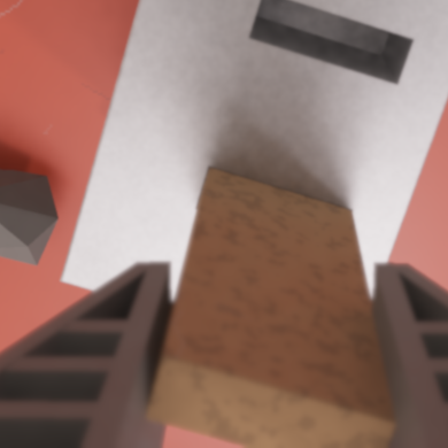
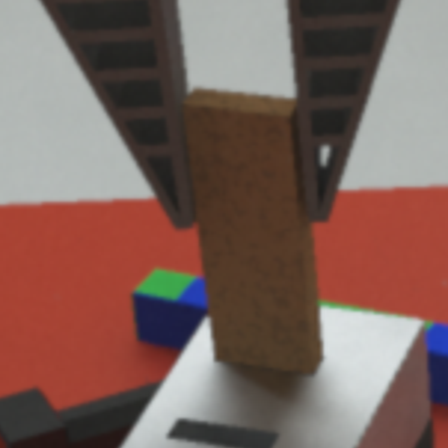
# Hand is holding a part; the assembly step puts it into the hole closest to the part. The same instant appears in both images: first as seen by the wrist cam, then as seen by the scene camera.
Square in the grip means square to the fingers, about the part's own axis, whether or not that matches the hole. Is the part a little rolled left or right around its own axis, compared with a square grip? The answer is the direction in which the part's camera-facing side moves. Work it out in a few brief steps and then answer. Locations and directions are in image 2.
Across its tip, its midline runs from (219, 351) to (318, 366)
Square in the fingers, that would run from (216, 360) to (321, 356)
So it's rolled about 17° left
Answer: left
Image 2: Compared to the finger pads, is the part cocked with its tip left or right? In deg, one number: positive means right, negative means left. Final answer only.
0
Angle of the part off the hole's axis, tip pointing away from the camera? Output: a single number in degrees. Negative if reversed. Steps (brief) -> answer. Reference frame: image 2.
Tip at (268, 358)
50 mm back along its center line: (246, 152)
If it were straight, that would be at (246, 152)
The difference has a component of 0.9 px toward the camera
At about 2.6 px/mm, that's 0.9 / 2.6 = 0.3 mm
Its tail end leans asin(0.3 / 50) = 0° that way
Answer: 0
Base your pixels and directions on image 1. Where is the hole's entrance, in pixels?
(274, 209)
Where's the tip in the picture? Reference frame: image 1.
(274, 209)
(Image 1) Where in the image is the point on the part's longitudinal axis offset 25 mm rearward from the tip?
(273, 271)
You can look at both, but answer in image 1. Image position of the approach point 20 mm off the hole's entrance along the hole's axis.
(273, 258)
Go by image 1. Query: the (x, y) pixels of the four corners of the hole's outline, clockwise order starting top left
(208, 165), (353, 209), (338, 251), (194, 208)
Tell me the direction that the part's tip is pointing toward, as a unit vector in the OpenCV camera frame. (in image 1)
[-0.01, -0.25, 0.97]
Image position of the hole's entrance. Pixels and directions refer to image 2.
(269, 359)
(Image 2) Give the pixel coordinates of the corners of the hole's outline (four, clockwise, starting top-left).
(225, 342), (325, 356), (314, 376), (213, 361)
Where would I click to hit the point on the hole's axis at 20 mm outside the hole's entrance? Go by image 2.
(260, 280)
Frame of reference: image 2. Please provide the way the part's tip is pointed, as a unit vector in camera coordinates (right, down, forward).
[0.09, 0.70, 0.71]
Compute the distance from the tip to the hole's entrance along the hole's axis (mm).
0.2 mm
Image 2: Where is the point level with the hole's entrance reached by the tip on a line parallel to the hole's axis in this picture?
(269, 359)
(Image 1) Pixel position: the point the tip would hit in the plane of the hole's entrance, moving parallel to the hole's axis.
(274, 208)
